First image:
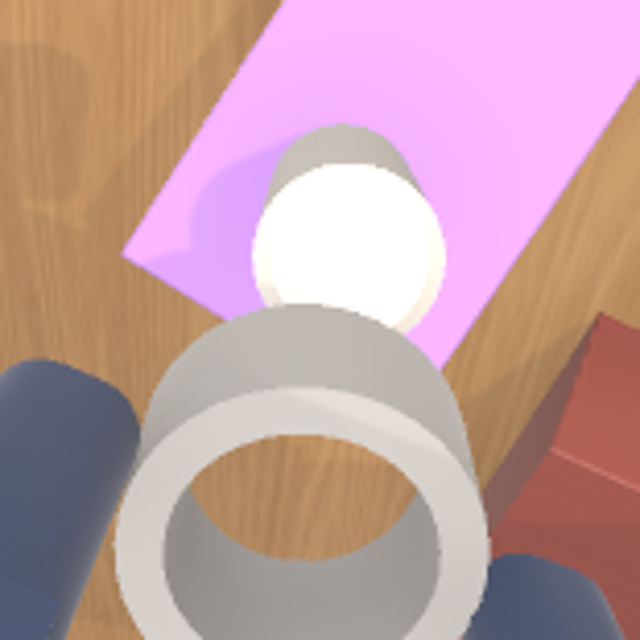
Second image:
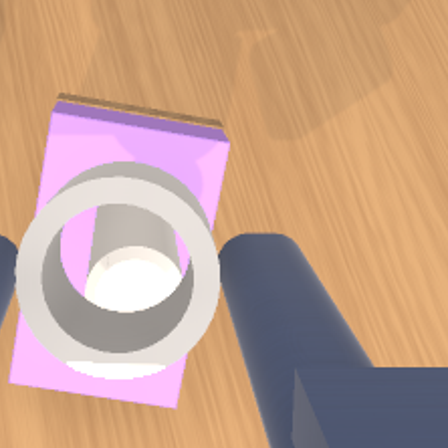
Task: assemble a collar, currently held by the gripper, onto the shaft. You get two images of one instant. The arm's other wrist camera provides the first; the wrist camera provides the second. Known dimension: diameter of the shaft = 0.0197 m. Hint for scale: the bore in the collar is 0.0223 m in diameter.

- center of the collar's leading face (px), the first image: (303, 455)
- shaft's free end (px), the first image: (349, 262)
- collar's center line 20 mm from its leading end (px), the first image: (301, 558)
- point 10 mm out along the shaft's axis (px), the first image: (351, 280)
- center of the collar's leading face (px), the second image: (125, 248)
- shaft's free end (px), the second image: (135, 297)
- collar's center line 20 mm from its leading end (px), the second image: (117, 278)
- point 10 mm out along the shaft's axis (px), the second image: (135, 319)
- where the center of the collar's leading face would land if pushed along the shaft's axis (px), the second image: (125, 219)
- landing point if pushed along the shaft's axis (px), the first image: (305, 407)
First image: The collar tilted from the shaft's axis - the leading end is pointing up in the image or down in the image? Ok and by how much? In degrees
up, 7 degrees
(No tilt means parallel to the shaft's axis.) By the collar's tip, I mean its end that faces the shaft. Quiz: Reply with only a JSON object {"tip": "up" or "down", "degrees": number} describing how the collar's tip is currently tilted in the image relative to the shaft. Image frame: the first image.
{"tip": "up", "degrees": 7}
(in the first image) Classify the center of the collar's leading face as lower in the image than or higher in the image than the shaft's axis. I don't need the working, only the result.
lower
